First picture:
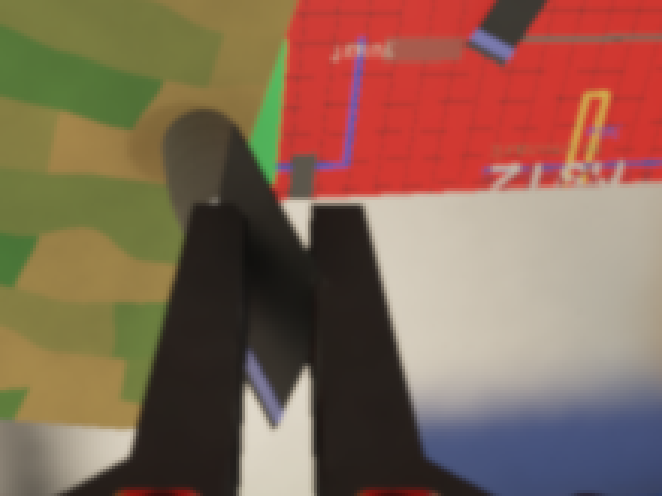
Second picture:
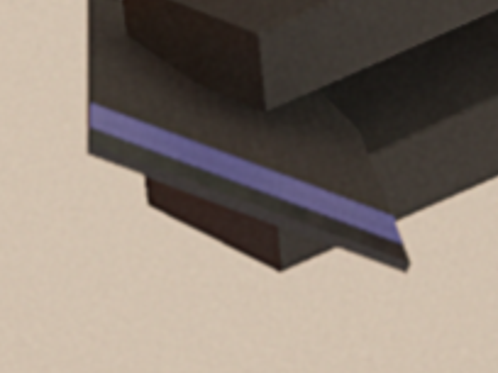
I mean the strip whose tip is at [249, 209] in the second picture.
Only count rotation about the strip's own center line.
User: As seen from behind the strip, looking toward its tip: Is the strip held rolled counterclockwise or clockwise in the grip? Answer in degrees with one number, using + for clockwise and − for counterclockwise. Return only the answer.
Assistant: -28
